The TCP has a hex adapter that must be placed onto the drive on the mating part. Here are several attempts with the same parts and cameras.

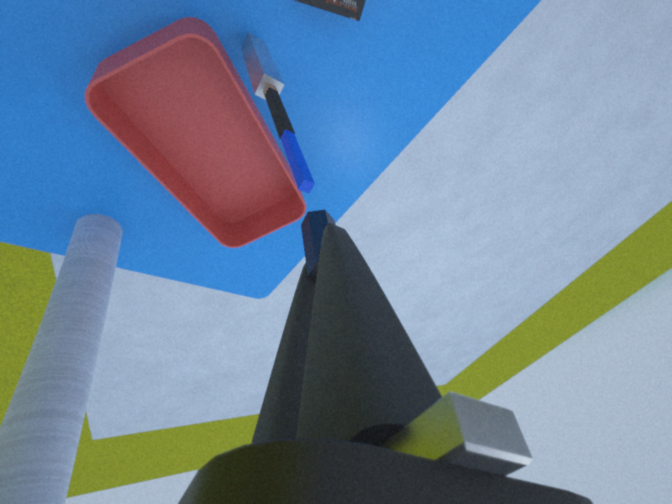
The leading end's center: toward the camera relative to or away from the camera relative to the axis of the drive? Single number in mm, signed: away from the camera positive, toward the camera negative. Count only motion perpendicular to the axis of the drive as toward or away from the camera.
-3.3
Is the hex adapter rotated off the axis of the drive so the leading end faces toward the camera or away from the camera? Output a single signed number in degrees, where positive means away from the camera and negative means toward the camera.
6

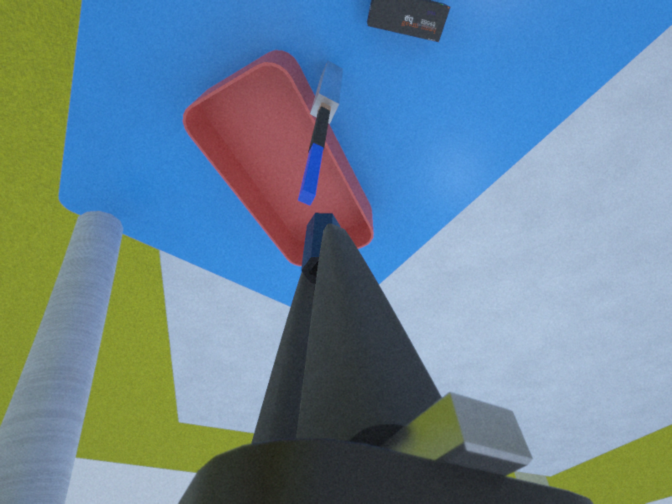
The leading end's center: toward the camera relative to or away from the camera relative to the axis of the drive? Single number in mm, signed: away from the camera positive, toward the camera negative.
2.5
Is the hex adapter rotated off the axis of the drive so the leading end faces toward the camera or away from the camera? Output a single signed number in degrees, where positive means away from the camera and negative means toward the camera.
4

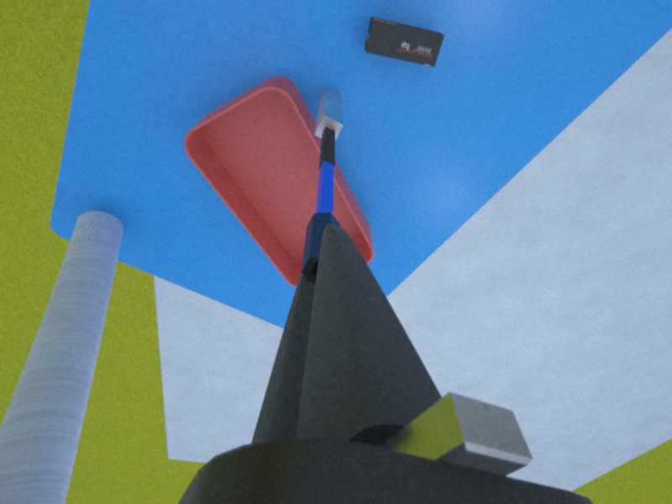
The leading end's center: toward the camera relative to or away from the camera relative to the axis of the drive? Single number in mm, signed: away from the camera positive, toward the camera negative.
0.0
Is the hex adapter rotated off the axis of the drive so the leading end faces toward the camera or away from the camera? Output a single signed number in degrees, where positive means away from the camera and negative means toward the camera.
0

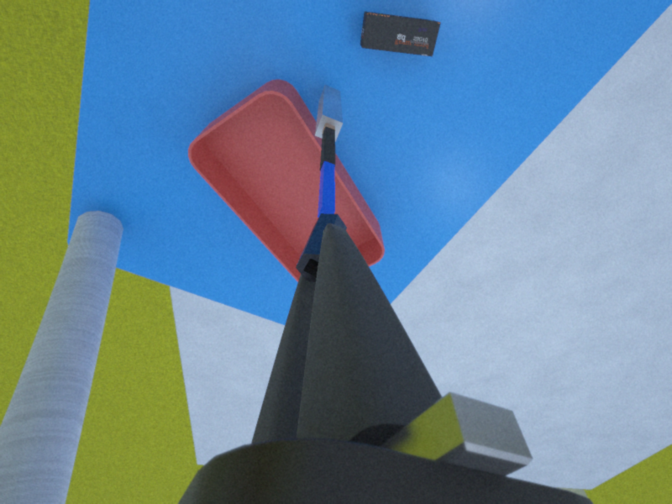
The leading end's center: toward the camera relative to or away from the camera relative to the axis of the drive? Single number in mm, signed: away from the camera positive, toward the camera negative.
0.9
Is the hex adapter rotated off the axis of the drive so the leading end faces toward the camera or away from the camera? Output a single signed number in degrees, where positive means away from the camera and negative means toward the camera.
2

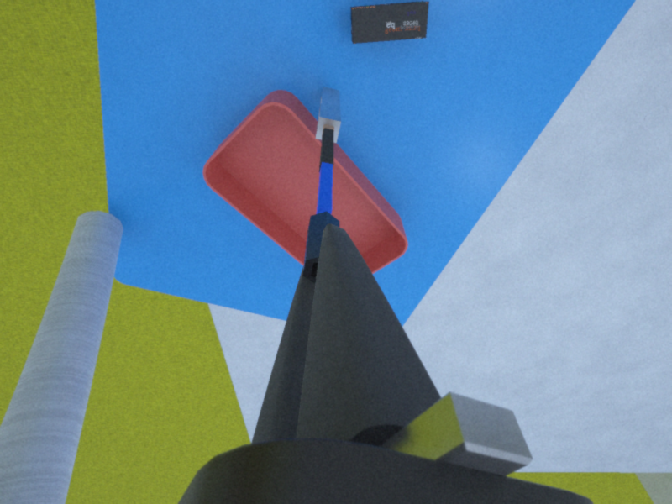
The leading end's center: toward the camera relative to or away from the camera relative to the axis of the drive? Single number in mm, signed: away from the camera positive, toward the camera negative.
0.0
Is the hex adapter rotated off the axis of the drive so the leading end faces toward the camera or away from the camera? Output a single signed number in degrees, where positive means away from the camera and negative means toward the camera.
0

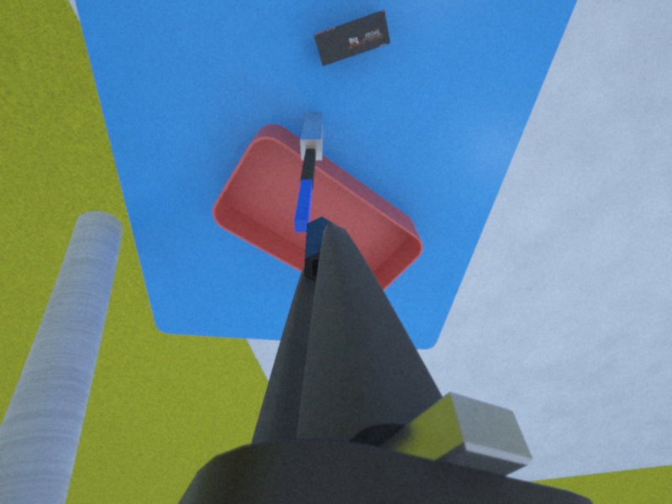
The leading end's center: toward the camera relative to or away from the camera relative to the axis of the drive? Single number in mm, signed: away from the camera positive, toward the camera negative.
-4.8
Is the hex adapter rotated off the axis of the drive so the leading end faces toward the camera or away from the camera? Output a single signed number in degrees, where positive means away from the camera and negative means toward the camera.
5

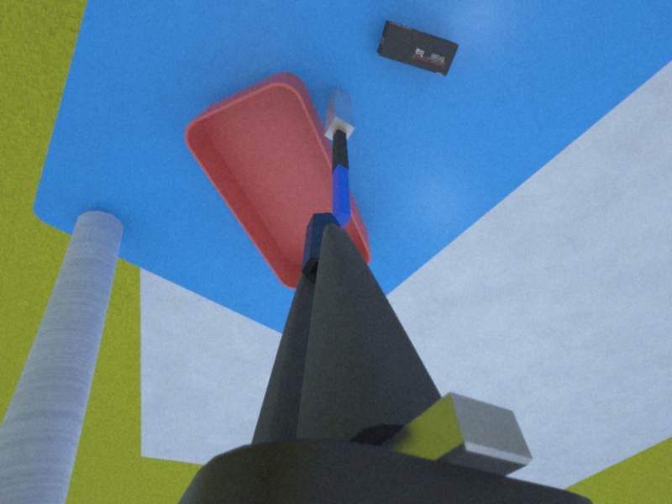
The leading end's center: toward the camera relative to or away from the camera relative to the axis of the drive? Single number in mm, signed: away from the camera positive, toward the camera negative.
0.9
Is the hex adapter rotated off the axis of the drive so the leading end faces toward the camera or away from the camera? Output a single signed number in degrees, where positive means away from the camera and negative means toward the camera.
0

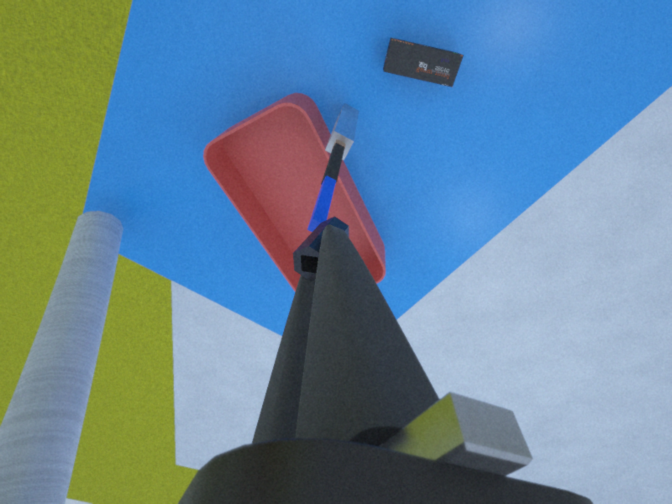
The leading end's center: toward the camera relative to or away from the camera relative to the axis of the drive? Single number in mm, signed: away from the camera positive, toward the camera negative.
-2.9
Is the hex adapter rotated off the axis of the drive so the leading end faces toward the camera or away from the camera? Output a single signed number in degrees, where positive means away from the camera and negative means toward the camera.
4
